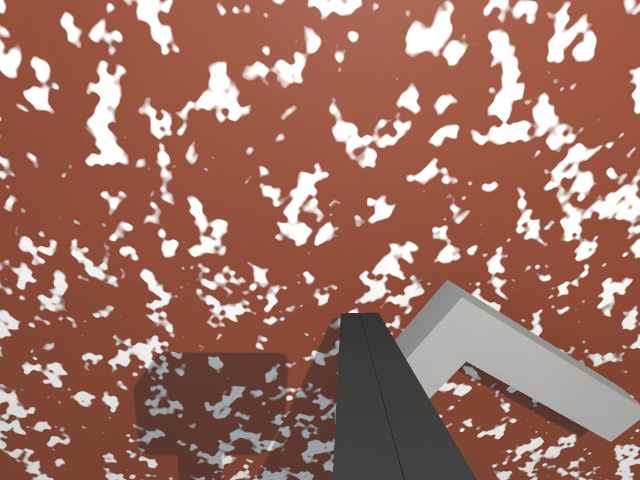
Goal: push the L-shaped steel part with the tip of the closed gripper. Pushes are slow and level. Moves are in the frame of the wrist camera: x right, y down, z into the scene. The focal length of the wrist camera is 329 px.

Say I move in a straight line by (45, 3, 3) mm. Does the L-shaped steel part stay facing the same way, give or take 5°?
No.

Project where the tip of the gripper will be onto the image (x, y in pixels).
(470, 327)
